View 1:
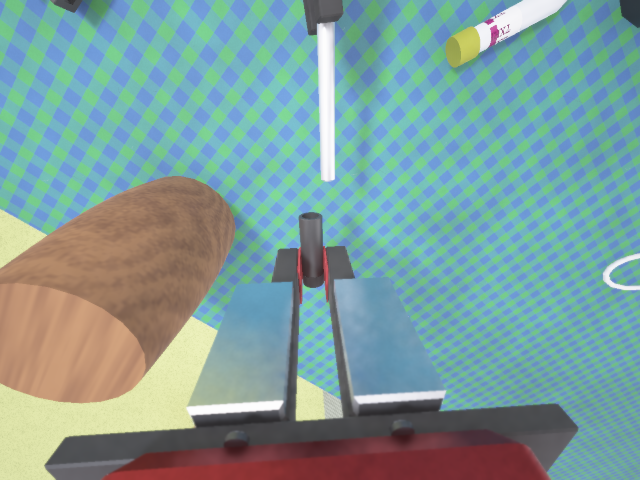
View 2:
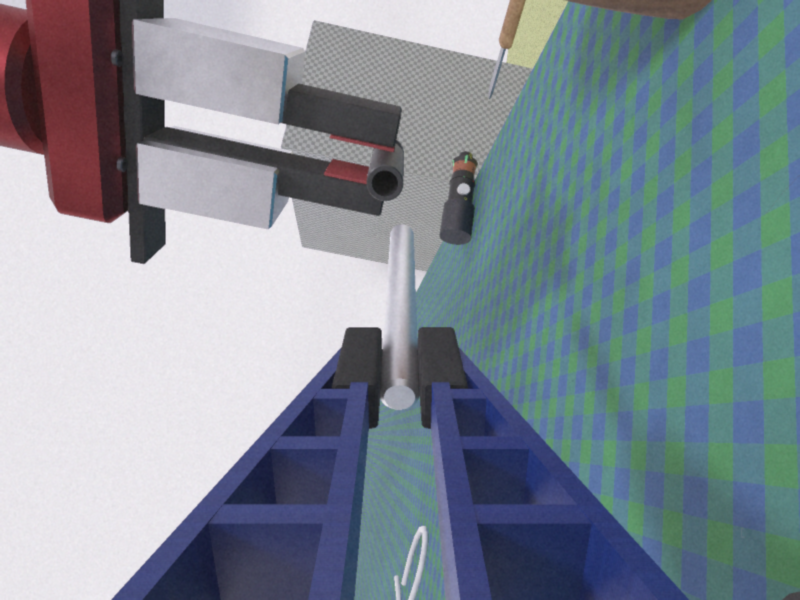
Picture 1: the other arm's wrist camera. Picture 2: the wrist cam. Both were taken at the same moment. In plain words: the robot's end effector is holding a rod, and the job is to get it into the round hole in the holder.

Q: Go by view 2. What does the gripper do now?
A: Shift the rod 6.3 mm to the left and 10.6 mm toward the viewer. Then push it straight in.
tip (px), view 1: (328, 180)
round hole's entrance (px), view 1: (310, 215)
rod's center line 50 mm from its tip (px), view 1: (326, 59)
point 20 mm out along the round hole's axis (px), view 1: (308, 175)
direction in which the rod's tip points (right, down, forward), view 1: [0.03, 0.90, 0.43]
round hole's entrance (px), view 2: (384, 183)
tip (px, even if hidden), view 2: (402, 234)
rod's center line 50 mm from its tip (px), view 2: (400, 320)
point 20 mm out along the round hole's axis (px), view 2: (382, 204)
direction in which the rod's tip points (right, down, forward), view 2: [0.01, -0.49, 0.87]
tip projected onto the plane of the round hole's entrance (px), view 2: (402, 216)
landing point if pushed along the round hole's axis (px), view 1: (328, 210)
